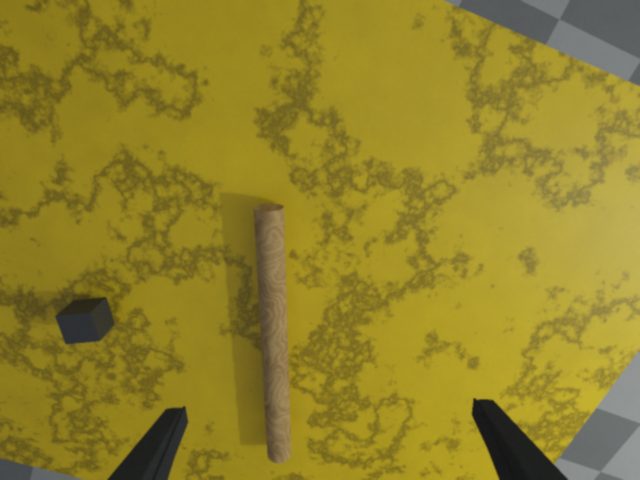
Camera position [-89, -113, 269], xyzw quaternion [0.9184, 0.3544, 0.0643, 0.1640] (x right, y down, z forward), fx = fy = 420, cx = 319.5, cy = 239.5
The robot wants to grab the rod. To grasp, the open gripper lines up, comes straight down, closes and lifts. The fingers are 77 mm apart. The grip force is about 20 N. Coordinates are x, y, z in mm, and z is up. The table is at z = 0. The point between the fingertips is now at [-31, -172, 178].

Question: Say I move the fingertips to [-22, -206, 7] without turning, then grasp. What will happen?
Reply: It's held firmly, and lifts cleanly.
